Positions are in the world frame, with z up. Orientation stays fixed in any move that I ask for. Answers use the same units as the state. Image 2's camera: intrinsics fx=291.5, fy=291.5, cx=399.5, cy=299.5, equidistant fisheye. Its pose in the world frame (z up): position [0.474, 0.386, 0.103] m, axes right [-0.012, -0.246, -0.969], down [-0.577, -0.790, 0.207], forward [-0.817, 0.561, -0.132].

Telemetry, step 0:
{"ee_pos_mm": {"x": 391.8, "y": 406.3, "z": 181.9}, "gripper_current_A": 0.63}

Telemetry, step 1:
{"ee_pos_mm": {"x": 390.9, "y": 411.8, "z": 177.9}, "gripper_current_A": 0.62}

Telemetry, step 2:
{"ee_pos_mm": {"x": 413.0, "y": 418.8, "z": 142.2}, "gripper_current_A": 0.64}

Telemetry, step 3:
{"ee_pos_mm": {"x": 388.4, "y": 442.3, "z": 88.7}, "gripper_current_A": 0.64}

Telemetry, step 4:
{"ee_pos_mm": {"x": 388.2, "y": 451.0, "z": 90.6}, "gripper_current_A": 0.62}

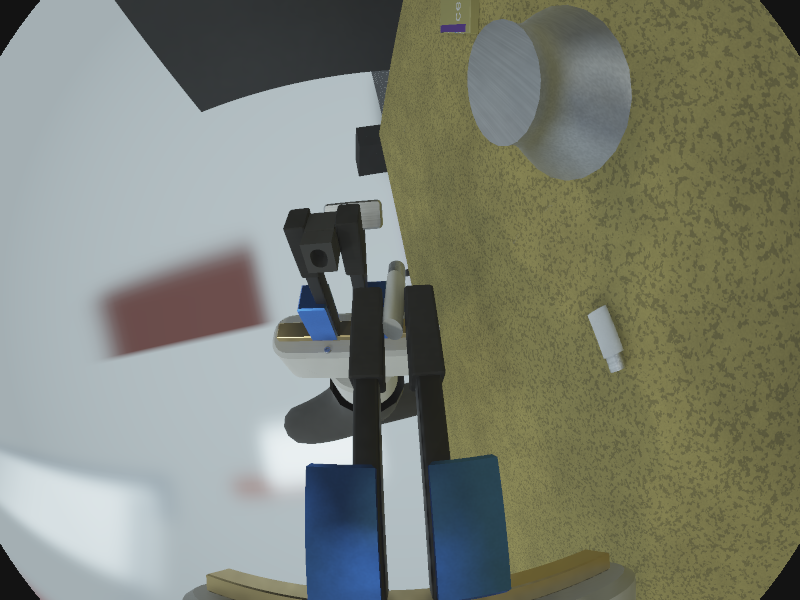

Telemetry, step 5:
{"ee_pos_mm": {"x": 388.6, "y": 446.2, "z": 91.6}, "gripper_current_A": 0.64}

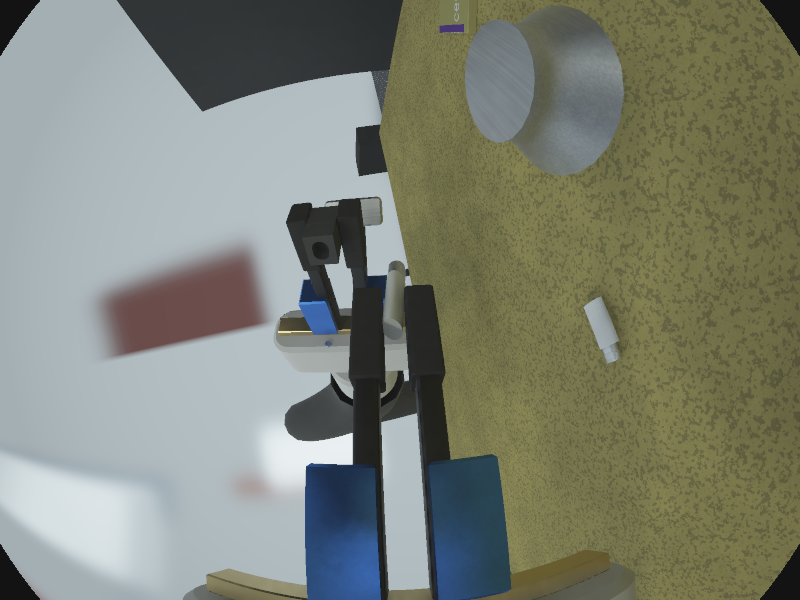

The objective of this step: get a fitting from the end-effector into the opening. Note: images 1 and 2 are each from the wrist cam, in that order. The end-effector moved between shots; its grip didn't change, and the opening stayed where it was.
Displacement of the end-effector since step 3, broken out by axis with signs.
{"x": 0.2, "y": 3.9, "z": 2.9}

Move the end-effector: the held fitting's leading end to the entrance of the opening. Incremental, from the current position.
{"x": 1.1, "y": 17.3, "z": 28.7}
